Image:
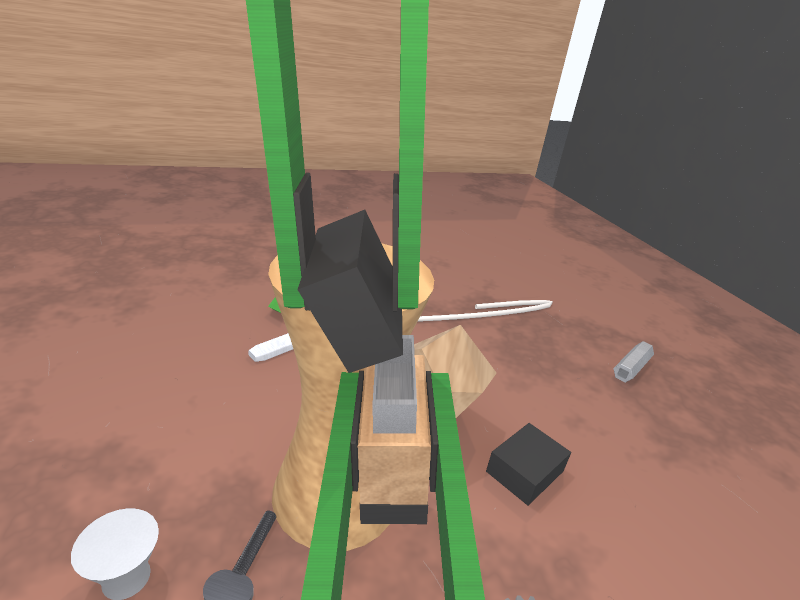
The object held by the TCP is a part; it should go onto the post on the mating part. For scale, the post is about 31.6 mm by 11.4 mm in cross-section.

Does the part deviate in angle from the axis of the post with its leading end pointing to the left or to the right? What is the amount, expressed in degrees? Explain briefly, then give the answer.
Leading end at (378, 325)
20 mm back along its center line: (347, 269)
If it were straight, that would be at (377, 263)
The difference has a component of 29.7 px to the left
At about 3.74 px/mm, that's 29.7 / 3.74 = 7.9 mm
Its tail end leans asin(7.9 / 20) = 23° that way, so its leading end points to the right
So: Right, 23°
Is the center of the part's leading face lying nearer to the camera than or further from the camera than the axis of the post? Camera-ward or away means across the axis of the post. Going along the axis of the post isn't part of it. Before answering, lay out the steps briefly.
Leading end at (378, 325), post at (395, 366)
Gap along the axis ≈ 8.9 mm
Pushed straight on, it lands at (378, 350)
Its miss has a component of 15.6 px further from the camera
Scale that way ≈ 2.09 px/mm
Offset = 15.6 / 2.09 = 7.5 mm
So: Further
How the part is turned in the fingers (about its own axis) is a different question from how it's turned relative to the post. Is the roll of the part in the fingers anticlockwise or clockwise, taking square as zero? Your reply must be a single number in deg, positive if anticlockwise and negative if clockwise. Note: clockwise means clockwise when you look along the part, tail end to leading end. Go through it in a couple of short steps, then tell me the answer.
Across its leading end, its midline runs from (354, 334) to (402, 317)
Square in the fingers, that would run from (354, 334) to (402, 317)
So it's rolled about 0°
So: 0
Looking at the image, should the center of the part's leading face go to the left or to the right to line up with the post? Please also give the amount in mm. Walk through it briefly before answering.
Leading end at (378, 325), post at (395, 366)
Gap along the axis ≈ 8.9 mm
Pushed straight on, it lands at (378, 350)
Its miss has a component of 16.6 px to the left
Scale that way ≈ 3.44 px/mm
Offset = 16.6 / 3.44 = 4.8 mm
So: Right, 4.8 mm
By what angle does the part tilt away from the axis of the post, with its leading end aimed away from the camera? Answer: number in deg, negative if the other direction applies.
1
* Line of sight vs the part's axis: 59°
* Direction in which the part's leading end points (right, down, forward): [0.39, 0.78, 0.49]
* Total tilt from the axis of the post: 23°
